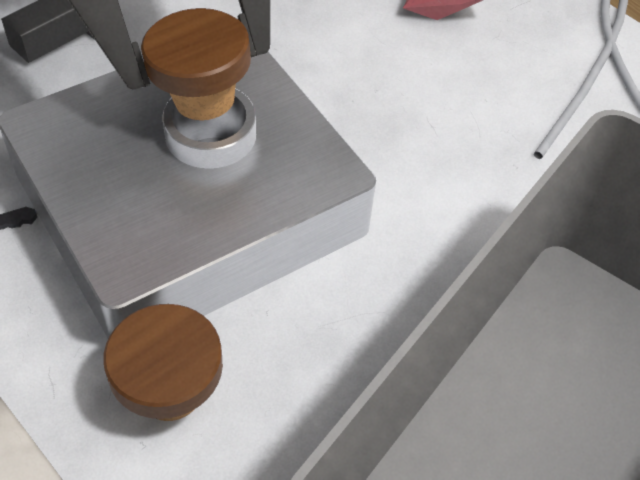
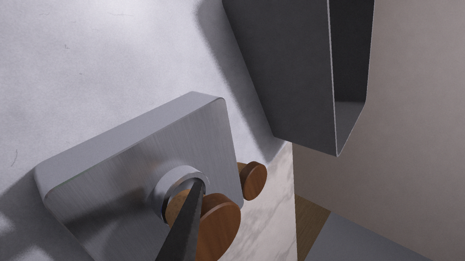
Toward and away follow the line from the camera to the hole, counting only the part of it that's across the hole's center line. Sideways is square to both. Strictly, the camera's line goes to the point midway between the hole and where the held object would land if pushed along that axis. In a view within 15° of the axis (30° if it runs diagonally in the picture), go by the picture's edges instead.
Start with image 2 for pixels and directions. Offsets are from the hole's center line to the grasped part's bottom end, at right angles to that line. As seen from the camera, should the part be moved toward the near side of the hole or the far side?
far
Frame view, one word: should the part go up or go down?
up
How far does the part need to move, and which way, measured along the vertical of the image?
4.8 mm toward the top
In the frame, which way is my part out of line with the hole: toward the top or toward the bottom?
bottom
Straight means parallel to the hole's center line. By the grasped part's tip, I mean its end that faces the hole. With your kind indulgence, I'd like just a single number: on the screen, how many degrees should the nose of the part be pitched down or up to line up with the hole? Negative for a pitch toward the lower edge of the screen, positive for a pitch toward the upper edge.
-4.3°
